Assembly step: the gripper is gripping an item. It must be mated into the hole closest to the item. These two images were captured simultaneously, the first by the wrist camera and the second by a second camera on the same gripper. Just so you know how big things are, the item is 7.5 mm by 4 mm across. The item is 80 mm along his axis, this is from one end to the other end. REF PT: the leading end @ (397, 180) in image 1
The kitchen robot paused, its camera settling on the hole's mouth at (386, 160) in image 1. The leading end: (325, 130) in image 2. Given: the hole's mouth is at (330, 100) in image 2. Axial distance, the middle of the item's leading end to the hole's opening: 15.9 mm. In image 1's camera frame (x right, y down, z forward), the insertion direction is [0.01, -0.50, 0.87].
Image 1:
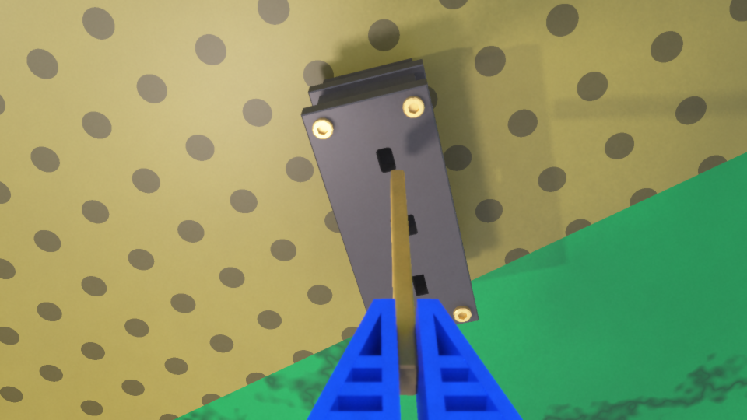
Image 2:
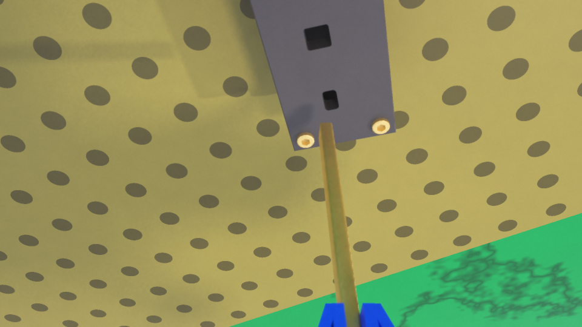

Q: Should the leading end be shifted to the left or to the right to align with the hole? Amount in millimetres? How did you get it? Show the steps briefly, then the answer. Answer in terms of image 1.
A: Leading end at (397, 180), hole at (386, 160)
Gap along the axis ≈ 15.9 mm
Pushed straight in, it lands at (396, 158)
Its miss has a component of 10.1 px to the right
Scale that way ≈ 3.16 px/mm
Offset = 10.1 / 3.16 = 3.2 mm
Final answer: left, 3.2 mm

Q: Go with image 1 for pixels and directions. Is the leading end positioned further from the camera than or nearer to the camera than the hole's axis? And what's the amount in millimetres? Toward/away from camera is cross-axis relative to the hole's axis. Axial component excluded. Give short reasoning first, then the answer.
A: Image 1: leading end at (397, 180), hole at (386, 160)
Image 2: leading end at (325, 130), hole at (330, 100)
Let g be the gap along the axis, d the offset away from image 1's camera, and s the offset to the right in image 1
s ≈ 3.2 mm
In image 1 it looks 6.1 mm out along the axis: 0.42 g + 0.91 d - 0.02 s = 6.1
In image 2 it looks 9.5 mm out along the axis: 0.6 g - 0.79 d - 0.13 s = 9.5
Solving: g = 15.8 mm, d = -0.5 mm
Final answer: nearer, 0.5 mm

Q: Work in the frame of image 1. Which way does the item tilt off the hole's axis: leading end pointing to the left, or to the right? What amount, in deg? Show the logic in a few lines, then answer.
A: Leading end at (397, 180)
50 mm back along its center line: (402, 282)
If it were straight, that would be at (402, 282)
The difference has a component of 0.0 px to the right
At about 4.47 px/mm, that's 0.0 / 4.47 = 0.0 mm
Its back end leans asin(0.0 / 50) = 0° that way
Final answer: 0°

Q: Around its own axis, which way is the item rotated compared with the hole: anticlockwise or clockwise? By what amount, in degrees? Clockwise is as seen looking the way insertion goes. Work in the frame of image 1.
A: clockwise, 14°
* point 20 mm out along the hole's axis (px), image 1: (386, 189)
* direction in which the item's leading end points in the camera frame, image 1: [0.01, -0.50, 0.87]
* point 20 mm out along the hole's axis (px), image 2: (336, 136)
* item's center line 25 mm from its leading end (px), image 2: (332, 184)
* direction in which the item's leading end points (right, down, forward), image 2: [-0.03, -0.69, 0.72]
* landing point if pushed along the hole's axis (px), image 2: (321, 102)
